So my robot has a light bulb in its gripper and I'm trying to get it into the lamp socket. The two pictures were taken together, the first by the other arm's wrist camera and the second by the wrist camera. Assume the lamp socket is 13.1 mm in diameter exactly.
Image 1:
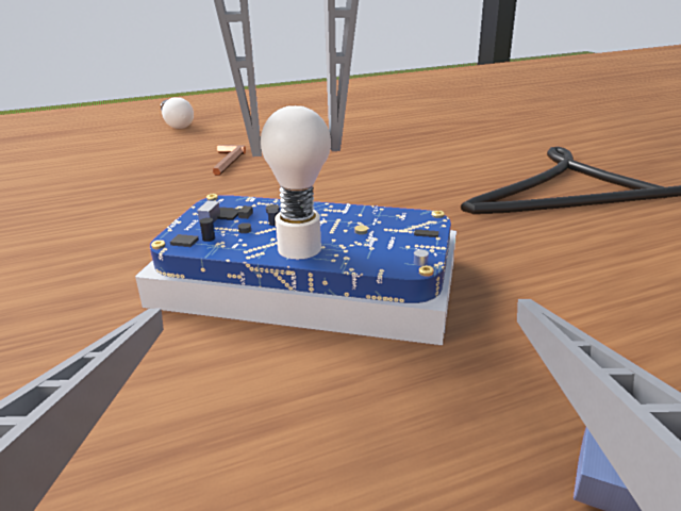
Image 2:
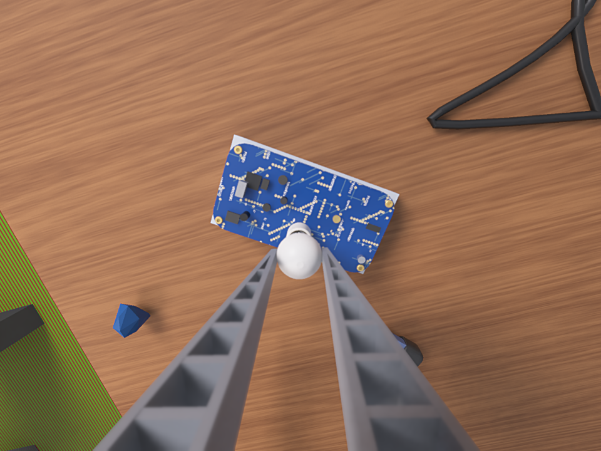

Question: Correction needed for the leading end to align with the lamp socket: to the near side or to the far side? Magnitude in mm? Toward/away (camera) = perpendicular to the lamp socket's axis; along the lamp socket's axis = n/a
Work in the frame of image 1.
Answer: 0 mm
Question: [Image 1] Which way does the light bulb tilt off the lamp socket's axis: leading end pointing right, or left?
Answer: left
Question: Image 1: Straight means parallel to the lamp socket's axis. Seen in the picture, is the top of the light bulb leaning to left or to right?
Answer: right
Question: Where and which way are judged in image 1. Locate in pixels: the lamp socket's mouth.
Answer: [297, 216]
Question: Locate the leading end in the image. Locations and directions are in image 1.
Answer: [297, 214]
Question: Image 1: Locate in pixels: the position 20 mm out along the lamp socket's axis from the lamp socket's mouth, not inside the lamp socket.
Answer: [294, 161]
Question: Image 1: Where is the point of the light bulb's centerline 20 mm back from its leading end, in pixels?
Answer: [296, 160]
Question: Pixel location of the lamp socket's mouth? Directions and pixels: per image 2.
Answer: [298, 240]
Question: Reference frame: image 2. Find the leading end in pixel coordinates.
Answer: [298, 239]
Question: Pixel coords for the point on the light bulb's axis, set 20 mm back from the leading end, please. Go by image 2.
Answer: [299, 251]
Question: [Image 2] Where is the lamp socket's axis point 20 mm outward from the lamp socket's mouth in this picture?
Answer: [297, 252]
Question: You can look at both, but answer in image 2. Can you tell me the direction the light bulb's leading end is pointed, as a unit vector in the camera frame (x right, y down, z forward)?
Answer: [-0.02, -0.26, 0.97]
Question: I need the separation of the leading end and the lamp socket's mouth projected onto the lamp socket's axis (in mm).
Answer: 0
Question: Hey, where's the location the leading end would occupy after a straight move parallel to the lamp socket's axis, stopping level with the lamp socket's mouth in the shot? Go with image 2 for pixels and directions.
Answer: [298, 239]
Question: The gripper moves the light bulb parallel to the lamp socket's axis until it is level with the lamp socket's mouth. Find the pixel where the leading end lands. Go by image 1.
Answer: [297, 215]
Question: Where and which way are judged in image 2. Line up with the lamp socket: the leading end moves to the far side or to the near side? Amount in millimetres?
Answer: 0 mm
